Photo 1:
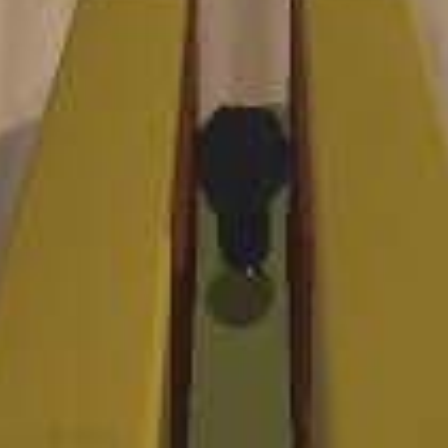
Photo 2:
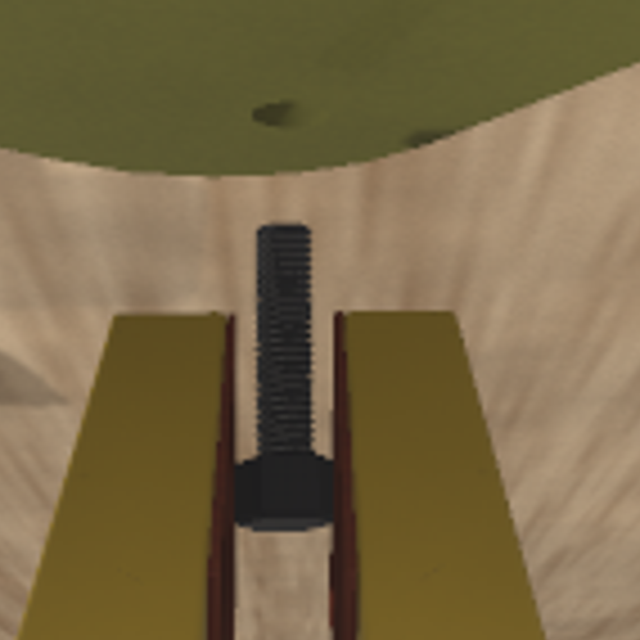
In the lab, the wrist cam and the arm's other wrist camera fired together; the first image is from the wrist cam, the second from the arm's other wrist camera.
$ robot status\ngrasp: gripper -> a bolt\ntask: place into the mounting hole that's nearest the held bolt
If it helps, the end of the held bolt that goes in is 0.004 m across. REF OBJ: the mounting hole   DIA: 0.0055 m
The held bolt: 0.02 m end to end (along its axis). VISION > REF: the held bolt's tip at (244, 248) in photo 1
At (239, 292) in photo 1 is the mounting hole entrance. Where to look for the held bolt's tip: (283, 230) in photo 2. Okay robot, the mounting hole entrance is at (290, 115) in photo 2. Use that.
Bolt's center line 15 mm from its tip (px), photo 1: (241, 173)
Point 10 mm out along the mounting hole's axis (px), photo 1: (239, 246)
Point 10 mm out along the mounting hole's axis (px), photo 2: (288, 254)
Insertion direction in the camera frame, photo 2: [-0.02, -0.89, 0.45]
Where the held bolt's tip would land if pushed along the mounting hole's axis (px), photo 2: (284, 117)
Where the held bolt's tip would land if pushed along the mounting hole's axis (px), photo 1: (244, 286)
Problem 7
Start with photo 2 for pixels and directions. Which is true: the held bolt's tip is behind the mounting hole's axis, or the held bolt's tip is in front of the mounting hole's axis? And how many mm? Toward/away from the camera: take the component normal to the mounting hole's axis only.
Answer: Behind, 0.5 mm
